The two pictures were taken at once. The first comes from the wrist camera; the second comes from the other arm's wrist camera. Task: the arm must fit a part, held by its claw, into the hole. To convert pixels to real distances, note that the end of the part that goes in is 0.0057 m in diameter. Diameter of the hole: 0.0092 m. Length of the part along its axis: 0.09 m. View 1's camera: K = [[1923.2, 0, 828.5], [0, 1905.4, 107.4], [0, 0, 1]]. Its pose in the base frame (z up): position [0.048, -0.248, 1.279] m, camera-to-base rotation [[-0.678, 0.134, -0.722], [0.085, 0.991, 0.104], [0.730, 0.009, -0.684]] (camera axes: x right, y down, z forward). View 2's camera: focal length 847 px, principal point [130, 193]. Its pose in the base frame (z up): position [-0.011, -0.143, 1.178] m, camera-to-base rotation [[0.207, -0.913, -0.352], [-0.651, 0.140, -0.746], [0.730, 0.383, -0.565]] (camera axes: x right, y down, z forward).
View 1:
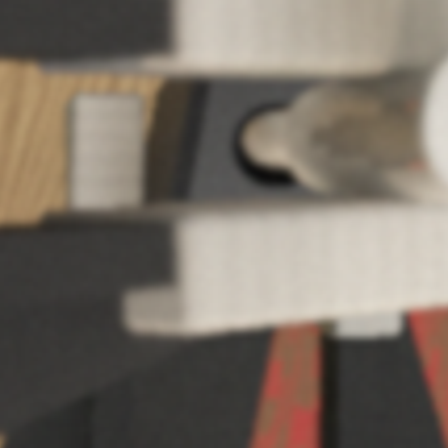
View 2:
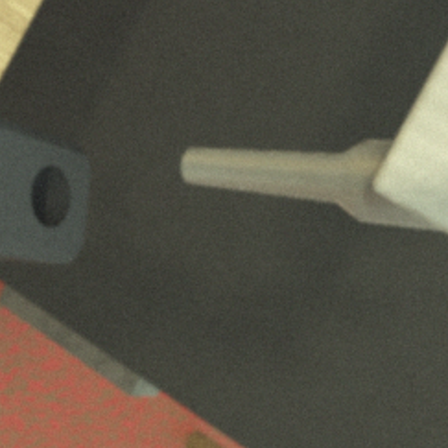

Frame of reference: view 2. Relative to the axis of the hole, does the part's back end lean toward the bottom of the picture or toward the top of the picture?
down
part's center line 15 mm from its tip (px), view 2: [296, 174]
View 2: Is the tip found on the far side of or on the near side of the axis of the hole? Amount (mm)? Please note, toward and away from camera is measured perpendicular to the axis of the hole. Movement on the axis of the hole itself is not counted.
0.3 mm to the near side
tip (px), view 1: [270, 138]
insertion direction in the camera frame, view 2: [-0.83, 0.00, 0.56]
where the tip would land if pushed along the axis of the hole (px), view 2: [49, 168]
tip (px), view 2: [191, 165]
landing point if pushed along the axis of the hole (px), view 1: [235, 149]
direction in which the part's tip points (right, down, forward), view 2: [-0.80, -0.09, 0.59]
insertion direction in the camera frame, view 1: [-0.41, 0.06, 0.91]
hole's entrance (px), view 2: [51, 196]
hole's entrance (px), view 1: [276, 145]
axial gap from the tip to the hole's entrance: 23.9 mm
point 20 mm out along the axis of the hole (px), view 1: [308, 136]
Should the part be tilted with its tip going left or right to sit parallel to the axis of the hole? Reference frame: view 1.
right
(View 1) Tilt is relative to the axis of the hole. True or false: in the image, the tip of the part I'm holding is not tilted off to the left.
False
